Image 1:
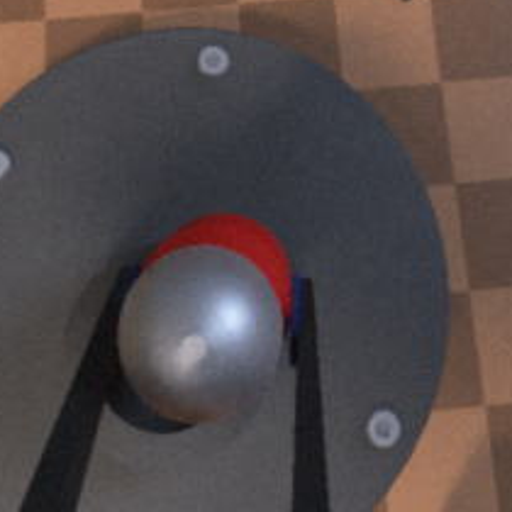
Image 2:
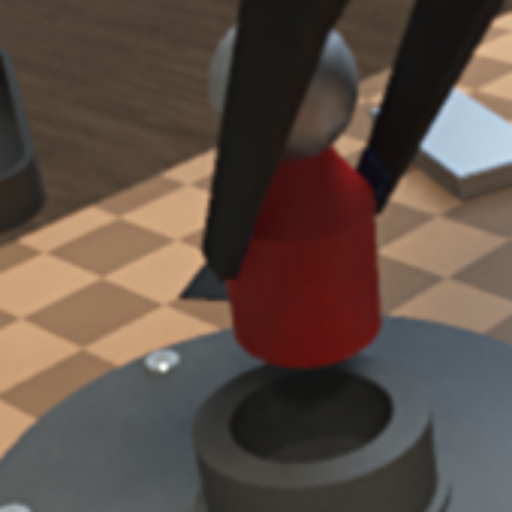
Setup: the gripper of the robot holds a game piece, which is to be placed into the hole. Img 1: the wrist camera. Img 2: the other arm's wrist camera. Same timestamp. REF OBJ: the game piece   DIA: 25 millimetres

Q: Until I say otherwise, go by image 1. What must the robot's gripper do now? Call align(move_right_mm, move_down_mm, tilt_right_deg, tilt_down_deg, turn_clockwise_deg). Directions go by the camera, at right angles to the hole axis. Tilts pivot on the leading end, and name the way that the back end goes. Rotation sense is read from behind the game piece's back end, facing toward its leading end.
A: align(-10.5, 12.3, 0, -5, 0)
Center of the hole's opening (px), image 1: (165, 353)
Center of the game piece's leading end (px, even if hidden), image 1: (221, 284)
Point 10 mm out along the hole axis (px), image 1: (159, 360)
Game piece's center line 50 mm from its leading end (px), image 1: (197, 340)
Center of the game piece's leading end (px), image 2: (308, 326)
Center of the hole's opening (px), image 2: (311, 415)
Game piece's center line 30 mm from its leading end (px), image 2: (292, 168)
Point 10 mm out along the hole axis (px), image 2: (303, 363)
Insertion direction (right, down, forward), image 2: [0.05, 0.83, 0.55]
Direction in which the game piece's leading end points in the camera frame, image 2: [0.00, 0.80, 0.60]
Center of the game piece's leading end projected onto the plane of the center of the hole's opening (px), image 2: (313, 362)
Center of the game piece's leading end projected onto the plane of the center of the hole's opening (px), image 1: (224, 282)
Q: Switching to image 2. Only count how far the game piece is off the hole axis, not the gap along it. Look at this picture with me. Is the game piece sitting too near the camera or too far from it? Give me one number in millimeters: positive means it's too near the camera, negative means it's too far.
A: -16.1 mm
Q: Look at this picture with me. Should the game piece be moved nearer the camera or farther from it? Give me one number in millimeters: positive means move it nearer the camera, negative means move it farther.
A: +16.1 mm
